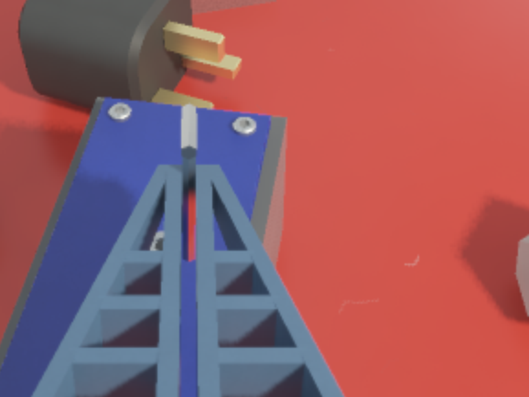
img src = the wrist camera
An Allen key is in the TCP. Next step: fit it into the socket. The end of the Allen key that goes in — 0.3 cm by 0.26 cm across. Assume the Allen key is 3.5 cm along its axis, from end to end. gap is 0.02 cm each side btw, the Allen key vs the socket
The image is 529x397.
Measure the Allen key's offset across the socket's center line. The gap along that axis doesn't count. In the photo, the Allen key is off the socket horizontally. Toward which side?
The right side

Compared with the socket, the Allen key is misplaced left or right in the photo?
Right

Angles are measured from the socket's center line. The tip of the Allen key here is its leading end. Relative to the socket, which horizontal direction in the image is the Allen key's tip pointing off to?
Left

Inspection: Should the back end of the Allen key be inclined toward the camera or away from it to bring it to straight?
The back end should be inclined 13° toward the camera.

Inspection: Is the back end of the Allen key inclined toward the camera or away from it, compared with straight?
The back end is inclined 13° away from the camera.

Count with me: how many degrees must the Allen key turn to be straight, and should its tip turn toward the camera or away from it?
13 degrees, away from the camera.

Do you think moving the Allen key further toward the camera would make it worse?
Yes

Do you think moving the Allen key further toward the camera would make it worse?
Yes
